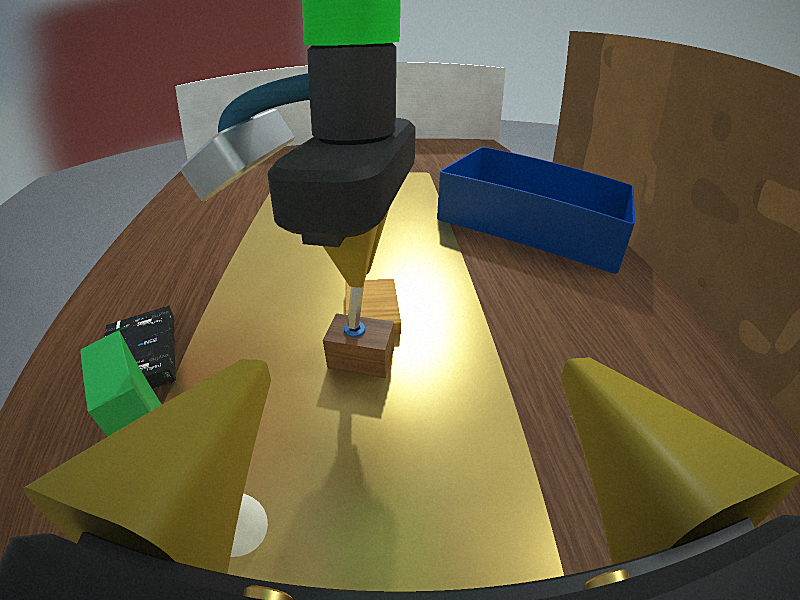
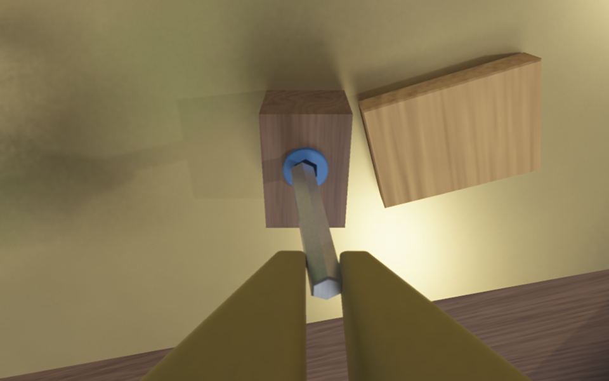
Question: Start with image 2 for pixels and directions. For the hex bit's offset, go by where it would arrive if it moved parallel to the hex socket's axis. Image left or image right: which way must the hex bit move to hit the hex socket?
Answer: Image right
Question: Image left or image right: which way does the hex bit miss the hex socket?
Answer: Image left
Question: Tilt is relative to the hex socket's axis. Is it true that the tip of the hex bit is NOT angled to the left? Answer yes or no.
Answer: no
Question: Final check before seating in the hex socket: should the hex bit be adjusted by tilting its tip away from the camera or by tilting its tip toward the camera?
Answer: It should be adjusted by tilting its tip 7° away from the camera.
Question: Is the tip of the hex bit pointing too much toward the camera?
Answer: Yes
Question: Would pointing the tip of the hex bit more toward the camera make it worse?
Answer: Yes
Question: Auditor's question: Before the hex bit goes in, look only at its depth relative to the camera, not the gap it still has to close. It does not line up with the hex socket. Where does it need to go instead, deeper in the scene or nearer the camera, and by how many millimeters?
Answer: Deeper in the scene, 0.6 mm
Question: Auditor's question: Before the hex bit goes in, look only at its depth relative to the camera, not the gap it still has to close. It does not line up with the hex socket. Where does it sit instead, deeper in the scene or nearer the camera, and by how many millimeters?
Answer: Nearer the camera, 0.6 mm
